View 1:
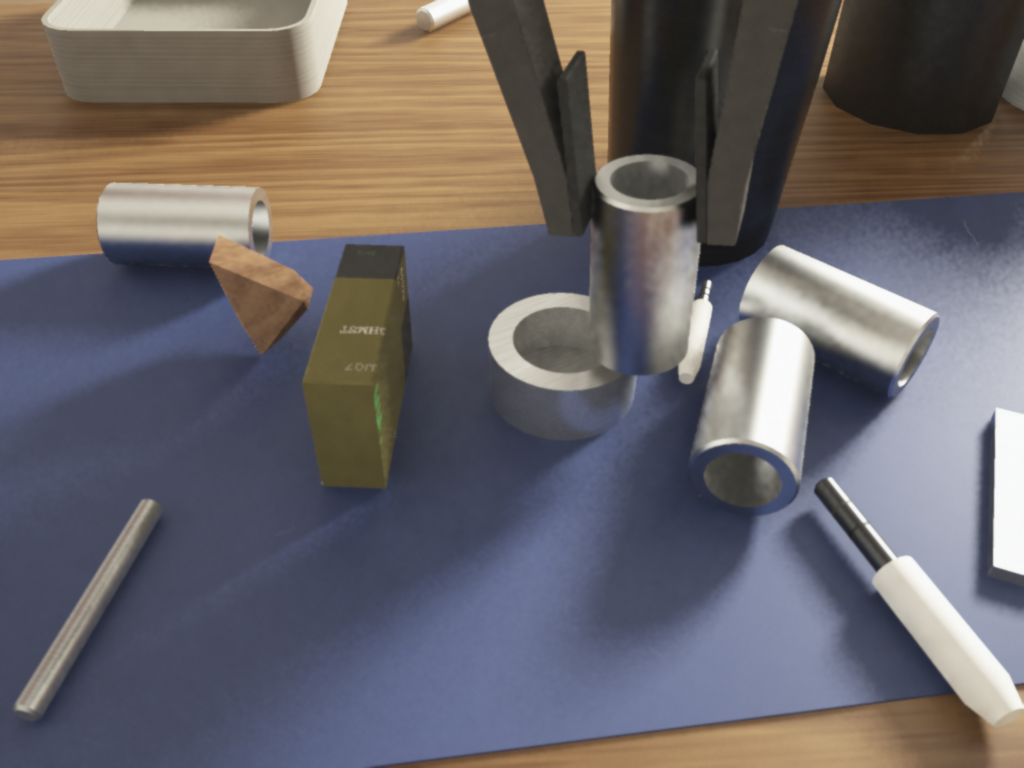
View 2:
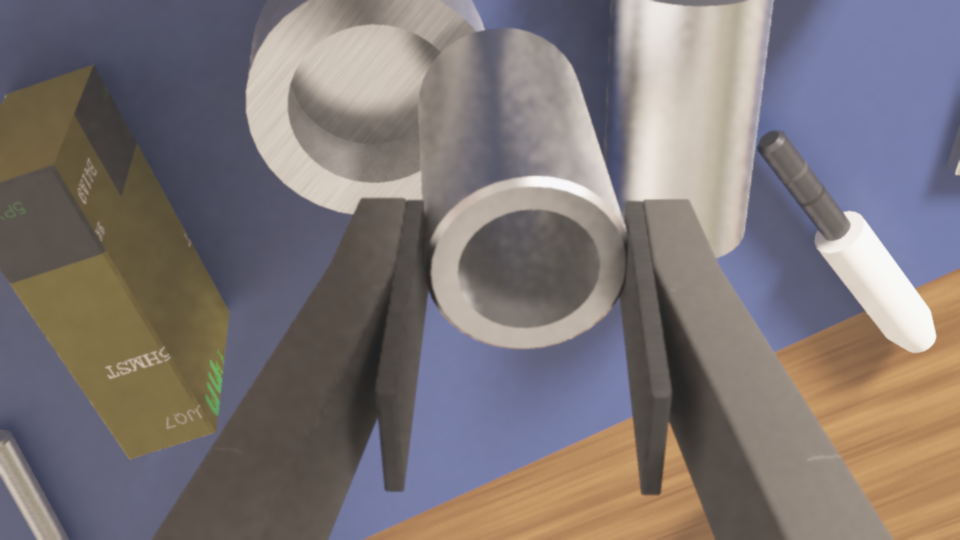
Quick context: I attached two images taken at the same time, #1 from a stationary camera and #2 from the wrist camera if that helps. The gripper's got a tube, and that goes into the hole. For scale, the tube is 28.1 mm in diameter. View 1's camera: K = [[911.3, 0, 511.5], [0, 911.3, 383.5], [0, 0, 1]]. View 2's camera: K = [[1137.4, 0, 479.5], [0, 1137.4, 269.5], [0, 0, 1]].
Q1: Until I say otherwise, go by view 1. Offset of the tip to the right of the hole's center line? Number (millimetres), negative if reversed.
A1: 21.1
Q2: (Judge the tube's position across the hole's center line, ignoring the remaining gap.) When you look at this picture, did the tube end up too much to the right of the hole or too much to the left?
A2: right
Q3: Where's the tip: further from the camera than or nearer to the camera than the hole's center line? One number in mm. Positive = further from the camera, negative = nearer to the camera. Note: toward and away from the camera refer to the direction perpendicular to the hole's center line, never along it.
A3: -3.3
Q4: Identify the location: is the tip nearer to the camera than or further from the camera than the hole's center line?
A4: nearer
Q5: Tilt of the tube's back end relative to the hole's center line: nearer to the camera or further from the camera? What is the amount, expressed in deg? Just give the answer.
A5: further, 1°
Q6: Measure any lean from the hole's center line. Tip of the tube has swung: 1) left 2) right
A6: 2
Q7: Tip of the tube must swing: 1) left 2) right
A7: 1
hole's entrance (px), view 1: [564, 338]
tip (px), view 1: [638, 343]
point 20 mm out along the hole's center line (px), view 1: [568, 282]
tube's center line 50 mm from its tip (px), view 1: [648, 185]
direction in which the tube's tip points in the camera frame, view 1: [0.04, 0.75, 0.66]
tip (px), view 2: [499, 104]
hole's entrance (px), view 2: [375, 107]
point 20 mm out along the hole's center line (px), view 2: [380, 162]
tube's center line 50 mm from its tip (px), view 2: [527, 264]
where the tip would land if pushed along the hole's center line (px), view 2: [496, 95]
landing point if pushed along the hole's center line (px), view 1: [636, 353]
